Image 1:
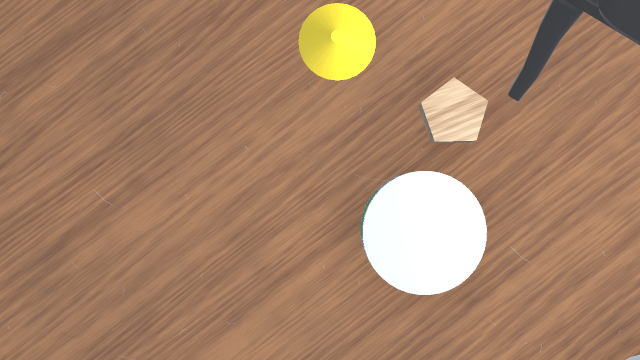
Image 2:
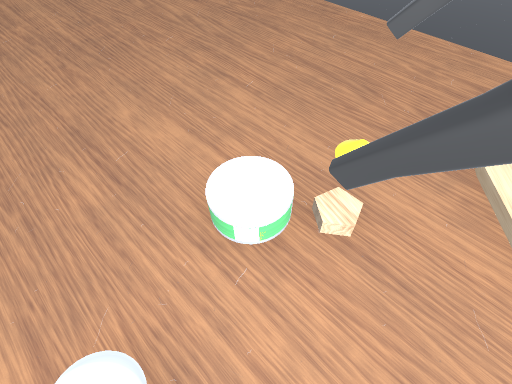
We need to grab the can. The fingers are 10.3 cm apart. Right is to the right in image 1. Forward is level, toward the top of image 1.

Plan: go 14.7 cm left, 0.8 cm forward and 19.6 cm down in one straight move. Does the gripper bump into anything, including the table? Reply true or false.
true
